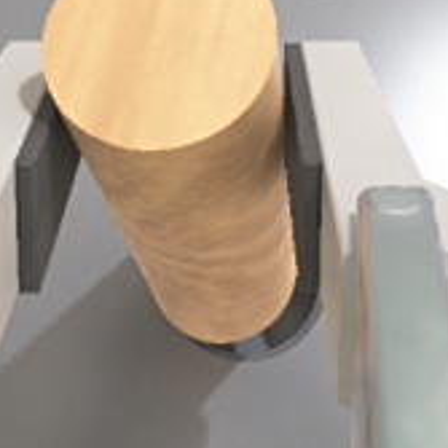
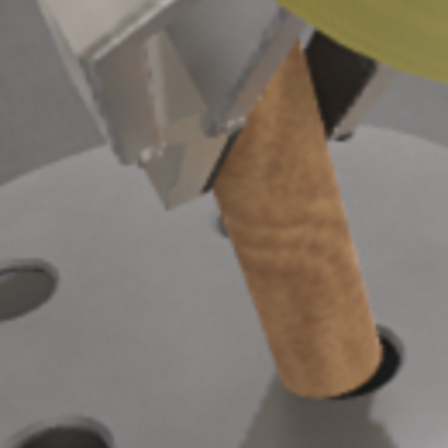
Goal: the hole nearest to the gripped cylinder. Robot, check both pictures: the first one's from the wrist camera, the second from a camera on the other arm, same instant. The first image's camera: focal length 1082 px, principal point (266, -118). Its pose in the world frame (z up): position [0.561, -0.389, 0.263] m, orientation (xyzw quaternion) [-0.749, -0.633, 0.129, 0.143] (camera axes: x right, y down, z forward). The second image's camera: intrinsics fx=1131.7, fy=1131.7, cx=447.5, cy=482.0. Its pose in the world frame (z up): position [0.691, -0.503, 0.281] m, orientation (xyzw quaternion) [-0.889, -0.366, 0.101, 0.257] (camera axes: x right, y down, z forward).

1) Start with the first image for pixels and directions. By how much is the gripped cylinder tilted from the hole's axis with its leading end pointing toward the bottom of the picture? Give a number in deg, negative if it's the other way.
0.7
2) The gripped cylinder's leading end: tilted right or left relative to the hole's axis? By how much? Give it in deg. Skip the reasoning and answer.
Right, 4.5°
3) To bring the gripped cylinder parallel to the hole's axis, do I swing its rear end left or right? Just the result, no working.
Right
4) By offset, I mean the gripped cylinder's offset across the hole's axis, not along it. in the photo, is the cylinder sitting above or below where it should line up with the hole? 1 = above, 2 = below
1
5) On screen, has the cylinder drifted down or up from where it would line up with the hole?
Up
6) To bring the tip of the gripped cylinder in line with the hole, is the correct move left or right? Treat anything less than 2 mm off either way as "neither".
Right
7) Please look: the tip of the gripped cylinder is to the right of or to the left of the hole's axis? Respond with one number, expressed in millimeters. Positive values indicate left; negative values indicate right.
4
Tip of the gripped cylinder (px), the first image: (223, 265)
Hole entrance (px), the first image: (246, 273)
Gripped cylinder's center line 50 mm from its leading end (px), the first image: (195, 164)
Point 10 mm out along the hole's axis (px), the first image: (247, 257)
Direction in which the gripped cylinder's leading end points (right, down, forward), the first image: [0.05, 0.57, 0.82]
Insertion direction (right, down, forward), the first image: [-0.03, 0.56, 0.83]
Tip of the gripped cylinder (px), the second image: (329, 360)
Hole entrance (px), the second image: (346, 358)
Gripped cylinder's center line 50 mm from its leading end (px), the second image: (277, 190)
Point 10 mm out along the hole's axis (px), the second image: (340, 327)
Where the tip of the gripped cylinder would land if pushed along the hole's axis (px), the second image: (330, 363)
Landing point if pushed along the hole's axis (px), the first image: (223, 267)
